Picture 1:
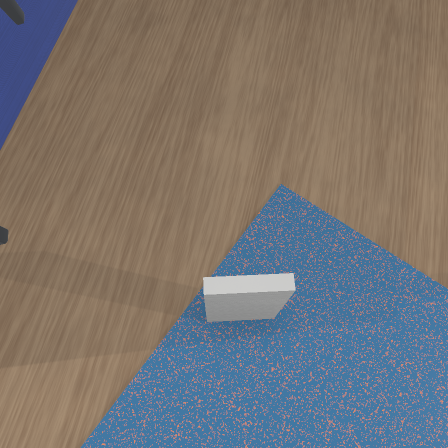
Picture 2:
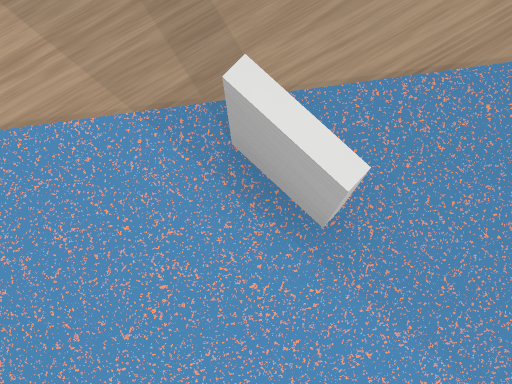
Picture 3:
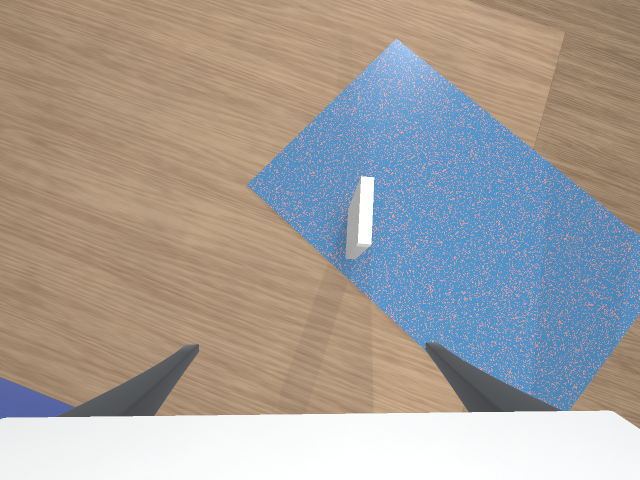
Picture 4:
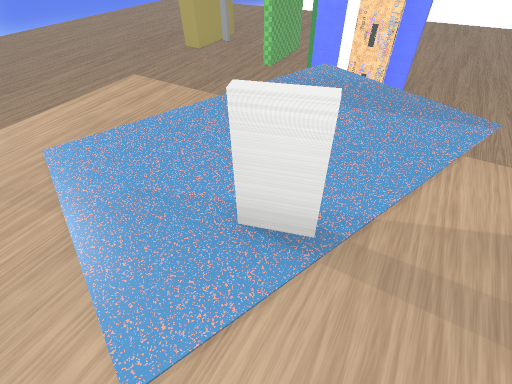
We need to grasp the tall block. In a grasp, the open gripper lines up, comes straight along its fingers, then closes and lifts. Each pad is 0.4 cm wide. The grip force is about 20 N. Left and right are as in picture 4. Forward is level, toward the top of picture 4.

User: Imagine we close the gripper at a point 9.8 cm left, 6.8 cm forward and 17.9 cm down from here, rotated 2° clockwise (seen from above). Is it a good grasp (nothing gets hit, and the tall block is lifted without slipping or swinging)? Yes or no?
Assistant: Yes
